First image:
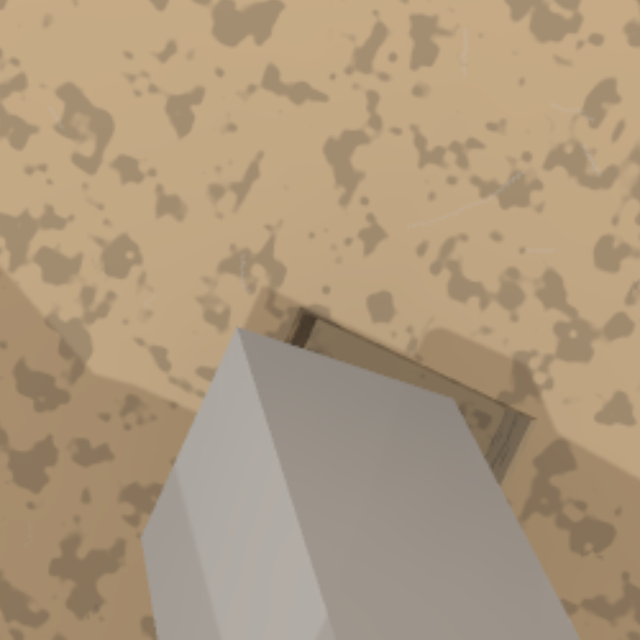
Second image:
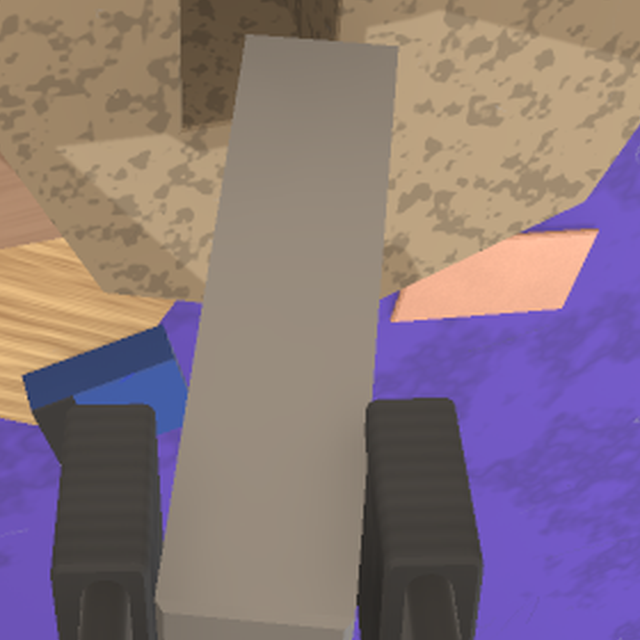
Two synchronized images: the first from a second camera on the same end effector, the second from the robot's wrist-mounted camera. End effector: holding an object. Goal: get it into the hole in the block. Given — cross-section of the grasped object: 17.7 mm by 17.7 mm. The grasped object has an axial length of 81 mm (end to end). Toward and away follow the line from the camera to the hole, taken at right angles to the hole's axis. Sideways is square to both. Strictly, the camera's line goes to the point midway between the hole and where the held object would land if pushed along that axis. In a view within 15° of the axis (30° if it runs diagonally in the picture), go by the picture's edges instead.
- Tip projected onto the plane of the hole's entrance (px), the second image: [300, 57]
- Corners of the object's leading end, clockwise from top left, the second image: [253, 36], [391, 47], [379, 156], [250, 145]
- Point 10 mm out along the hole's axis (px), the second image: [282, 107]
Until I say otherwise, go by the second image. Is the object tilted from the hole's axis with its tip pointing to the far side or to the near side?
Far side
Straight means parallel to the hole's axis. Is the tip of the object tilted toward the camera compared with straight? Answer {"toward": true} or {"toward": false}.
{"toward": false}
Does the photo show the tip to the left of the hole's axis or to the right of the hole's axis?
Right
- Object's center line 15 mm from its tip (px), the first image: [332, 569]
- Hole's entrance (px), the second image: [259, 53]
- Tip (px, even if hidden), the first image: [296, 461]
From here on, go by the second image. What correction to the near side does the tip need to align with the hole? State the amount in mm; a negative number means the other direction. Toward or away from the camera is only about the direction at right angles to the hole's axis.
+3
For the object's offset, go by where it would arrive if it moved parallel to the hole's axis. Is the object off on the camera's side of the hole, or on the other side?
the other side
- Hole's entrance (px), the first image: [365, 477]
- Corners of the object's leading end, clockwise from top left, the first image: [241, 335], [436, 399], [349, 581], [154, 524]
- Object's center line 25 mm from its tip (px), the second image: [301, 242]
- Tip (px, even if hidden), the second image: [318, 98]
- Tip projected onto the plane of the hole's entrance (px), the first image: [313, 430]
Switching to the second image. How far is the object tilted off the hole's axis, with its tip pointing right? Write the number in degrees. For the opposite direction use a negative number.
+19.3
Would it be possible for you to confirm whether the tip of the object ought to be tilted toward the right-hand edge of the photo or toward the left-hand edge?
It ought to be tilted toward the left-hand edge.
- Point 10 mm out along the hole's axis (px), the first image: [347, 522]
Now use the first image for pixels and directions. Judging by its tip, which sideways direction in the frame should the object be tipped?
Right
